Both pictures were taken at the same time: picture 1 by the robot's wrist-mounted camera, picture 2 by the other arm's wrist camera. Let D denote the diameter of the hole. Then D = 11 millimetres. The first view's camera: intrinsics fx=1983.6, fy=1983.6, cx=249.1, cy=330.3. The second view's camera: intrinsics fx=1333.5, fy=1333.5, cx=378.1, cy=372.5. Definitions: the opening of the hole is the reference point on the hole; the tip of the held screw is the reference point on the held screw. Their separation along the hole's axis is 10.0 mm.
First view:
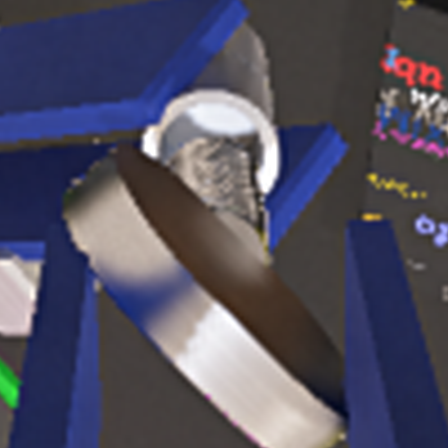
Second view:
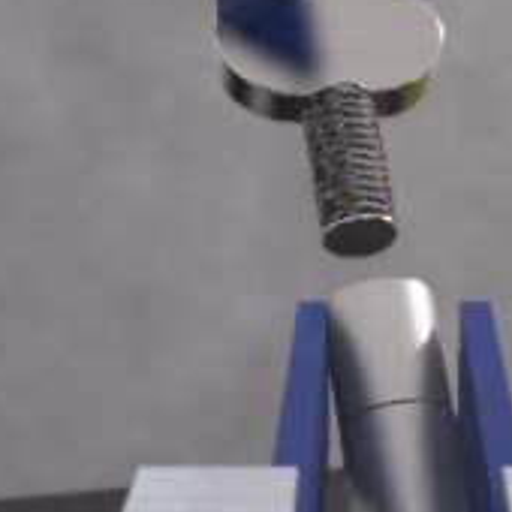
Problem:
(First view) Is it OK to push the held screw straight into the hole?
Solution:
Yes. It's lined up and straight, so push it straight in.
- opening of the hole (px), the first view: (210, 156)
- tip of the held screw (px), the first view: (211, 183)
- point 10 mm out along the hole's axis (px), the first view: (211, 188)
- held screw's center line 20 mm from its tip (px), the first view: (214, 256)
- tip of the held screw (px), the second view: (361, 239)
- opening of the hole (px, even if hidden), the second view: (376, 307)
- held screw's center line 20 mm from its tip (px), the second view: (338, 110)
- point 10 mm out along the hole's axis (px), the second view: (364, 237)
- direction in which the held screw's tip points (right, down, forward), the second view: [0.15, 0.89, -0.43]
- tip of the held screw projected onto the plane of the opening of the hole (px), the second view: (373, 308)
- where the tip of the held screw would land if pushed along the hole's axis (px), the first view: (210, 151)
